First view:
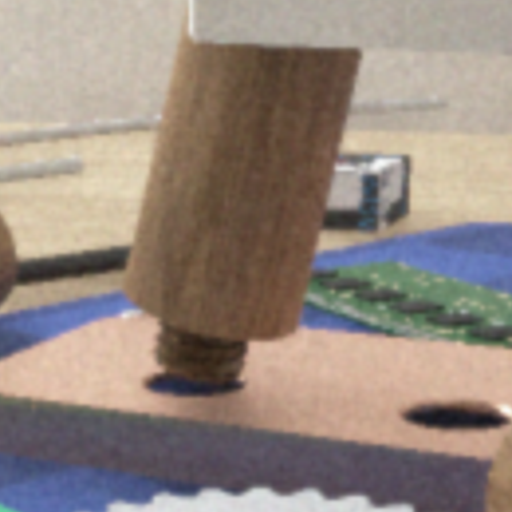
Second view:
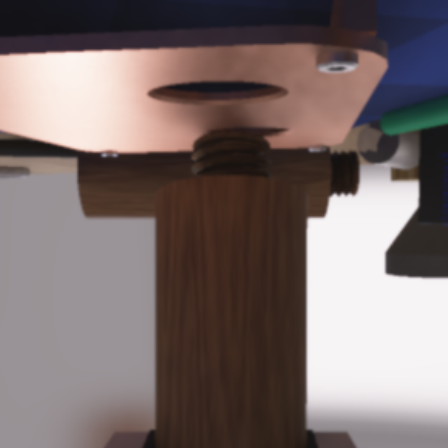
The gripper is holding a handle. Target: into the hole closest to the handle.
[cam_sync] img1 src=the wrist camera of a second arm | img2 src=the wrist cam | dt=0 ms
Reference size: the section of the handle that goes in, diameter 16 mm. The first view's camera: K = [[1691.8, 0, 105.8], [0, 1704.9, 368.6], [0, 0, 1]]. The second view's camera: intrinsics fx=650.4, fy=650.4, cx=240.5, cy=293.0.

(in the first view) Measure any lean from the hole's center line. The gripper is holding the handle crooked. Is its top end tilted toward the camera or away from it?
toward
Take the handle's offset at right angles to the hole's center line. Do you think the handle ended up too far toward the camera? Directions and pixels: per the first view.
No
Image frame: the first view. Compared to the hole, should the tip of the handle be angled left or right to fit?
Right.
